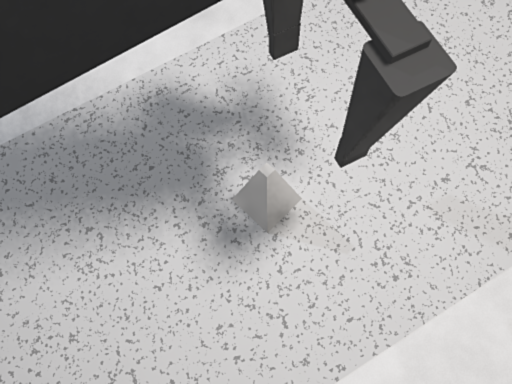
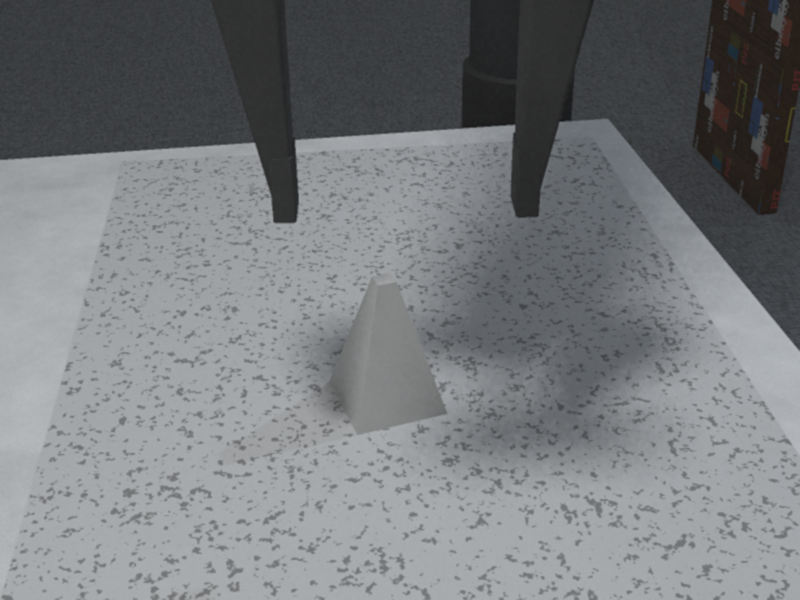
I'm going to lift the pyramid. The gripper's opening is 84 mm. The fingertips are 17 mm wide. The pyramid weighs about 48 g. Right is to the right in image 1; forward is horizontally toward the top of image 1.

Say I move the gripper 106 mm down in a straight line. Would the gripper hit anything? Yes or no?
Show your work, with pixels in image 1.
Path of the gripper's tip: (315, 101) to (304, 164)
Height above the table: 121 mm to 15 mm
Nothing is in the way.
Answer: No
